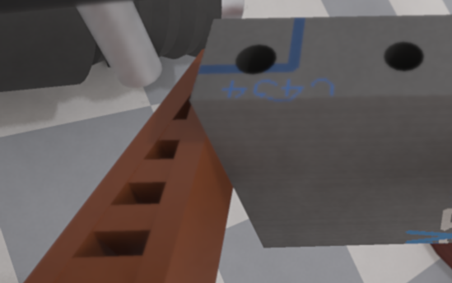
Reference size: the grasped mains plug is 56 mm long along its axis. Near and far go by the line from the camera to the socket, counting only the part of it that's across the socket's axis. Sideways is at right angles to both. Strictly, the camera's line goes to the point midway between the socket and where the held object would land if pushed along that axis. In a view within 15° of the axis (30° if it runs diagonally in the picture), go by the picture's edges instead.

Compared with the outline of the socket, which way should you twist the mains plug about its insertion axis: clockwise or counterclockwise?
Twist it clockwise.

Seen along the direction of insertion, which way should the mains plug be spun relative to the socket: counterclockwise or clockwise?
It should be spun clockwise.

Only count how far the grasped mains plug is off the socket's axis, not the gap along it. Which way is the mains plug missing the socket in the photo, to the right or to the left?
It's missing it to the left.

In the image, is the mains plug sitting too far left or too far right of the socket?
Left

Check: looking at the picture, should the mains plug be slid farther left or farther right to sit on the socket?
Farther right

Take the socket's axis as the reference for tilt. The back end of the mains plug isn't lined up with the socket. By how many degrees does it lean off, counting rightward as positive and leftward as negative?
+2°

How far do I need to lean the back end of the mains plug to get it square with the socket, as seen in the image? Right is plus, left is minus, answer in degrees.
-2°

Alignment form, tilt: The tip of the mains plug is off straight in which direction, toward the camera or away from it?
The tip is off straight by 2° away from the camera.

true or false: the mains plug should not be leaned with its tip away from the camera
true
